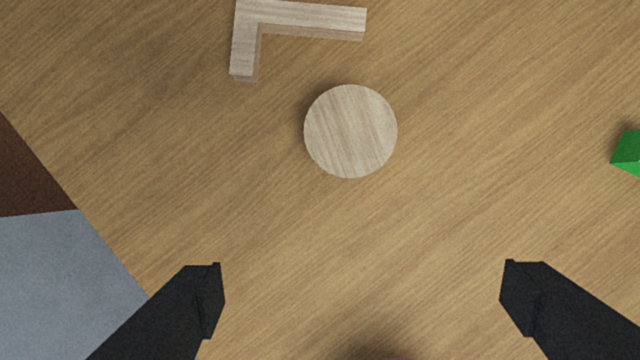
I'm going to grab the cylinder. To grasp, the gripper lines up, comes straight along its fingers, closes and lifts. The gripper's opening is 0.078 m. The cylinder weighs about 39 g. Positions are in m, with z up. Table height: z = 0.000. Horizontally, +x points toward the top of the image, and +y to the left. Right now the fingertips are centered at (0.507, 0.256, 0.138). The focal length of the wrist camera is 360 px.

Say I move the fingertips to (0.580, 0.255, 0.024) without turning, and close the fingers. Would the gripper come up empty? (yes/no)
no

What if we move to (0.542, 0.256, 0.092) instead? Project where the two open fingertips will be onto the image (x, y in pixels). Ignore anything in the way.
(255, 167) and (446, 163)

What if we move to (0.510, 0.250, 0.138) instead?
(243, 271) and (521, 268)

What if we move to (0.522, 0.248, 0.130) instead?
(258, 226) and (515, 223)

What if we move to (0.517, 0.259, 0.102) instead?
(242, 231) and (447, 229)

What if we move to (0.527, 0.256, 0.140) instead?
(222, 213) and (503, 209)

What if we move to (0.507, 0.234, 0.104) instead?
(308, 257) and (517, 255)

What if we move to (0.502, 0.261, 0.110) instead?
(231, 276) and (448, 274)
